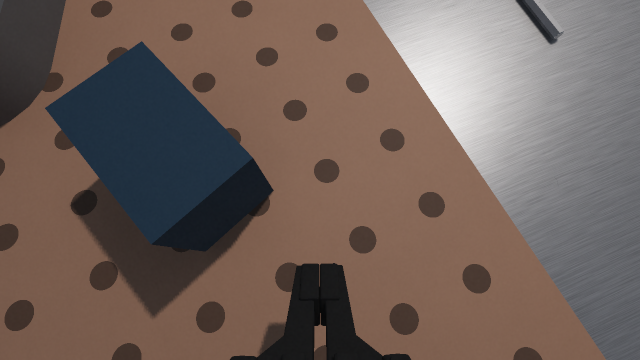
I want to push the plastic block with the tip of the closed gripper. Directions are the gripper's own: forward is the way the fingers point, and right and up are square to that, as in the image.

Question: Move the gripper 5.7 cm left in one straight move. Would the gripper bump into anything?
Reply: No
